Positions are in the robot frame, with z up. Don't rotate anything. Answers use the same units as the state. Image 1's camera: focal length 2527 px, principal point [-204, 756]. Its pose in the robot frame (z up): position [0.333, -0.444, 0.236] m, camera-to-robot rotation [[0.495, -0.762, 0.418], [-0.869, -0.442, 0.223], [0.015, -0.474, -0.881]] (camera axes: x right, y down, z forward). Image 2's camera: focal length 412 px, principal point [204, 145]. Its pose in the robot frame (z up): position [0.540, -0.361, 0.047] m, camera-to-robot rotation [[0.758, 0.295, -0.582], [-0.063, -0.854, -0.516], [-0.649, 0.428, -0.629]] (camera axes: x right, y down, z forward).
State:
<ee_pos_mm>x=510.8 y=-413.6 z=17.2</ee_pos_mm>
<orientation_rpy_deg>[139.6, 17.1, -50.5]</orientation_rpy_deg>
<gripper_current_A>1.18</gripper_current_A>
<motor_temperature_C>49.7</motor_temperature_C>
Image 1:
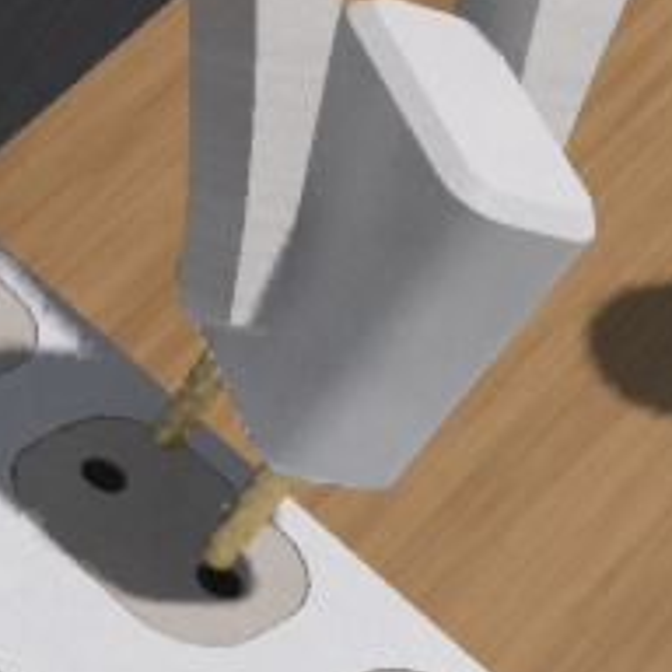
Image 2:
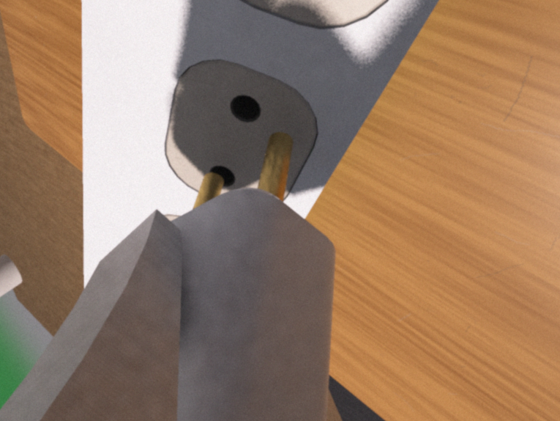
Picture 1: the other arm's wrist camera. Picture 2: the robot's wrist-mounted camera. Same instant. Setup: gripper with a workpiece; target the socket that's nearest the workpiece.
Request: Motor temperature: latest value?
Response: 49.7 C
